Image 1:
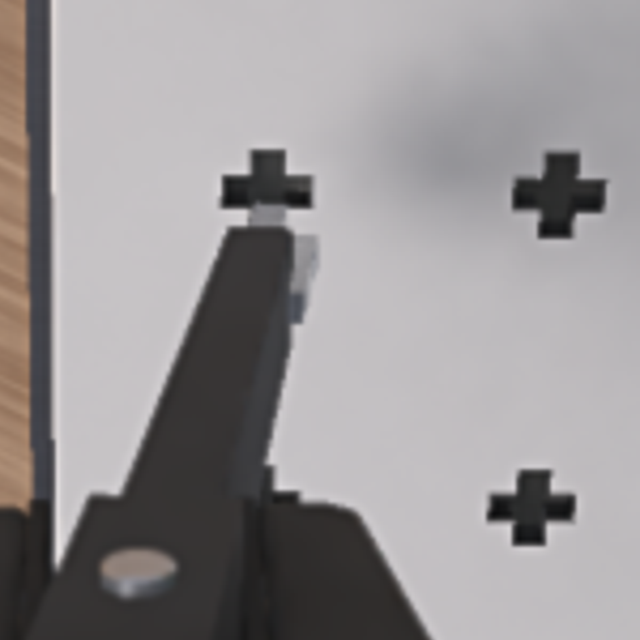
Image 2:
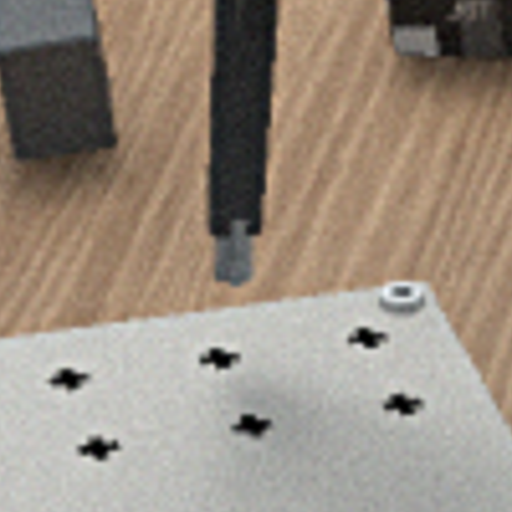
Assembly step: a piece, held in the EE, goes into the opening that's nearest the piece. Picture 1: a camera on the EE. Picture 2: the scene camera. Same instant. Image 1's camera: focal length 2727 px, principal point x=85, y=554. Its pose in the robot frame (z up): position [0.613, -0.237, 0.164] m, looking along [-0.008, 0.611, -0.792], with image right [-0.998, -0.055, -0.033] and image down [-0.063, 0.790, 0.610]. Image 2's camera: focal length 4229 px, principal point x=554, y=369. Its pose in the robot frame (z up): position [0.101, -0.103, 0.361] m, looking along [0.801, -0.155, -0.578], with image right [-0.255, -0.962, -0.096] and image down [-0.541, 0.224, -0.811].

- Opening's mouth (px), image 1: x=267, y=192
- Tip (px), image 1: x=271, y=248
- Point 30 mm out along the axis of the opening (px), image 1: x=281, y=403
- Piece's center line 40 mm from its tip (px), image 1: x=188, y=526
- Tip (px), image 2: x=231, y=278
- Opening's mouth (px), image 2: x=220, y=358
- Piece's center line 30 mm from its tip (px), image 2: x=242, y=82
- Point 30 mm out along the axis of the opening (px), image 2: x=220, y=178
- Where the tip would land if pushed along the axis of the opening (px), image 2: x=231, y=356
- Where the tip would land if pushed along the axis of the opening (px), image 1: x=266, y=165
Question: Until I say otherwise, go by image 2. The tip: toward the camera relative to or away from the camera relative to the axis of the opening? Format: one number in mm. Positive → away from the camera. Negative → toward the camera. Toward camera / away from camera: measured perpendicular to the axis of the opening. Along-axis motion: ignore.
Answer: 0.6
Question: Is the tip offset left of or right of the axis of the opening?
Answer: Right
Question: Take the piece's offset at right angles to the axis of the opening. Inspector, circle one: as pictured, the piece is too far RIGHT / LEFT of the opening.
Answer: Right
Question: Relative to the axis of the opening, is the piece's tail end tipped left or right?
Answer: Right
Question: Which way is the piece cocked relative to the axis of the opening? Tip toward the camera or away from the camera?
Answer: Toward
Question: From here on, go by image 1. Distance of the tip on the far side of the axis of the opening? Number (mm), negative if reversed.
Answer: -1.8
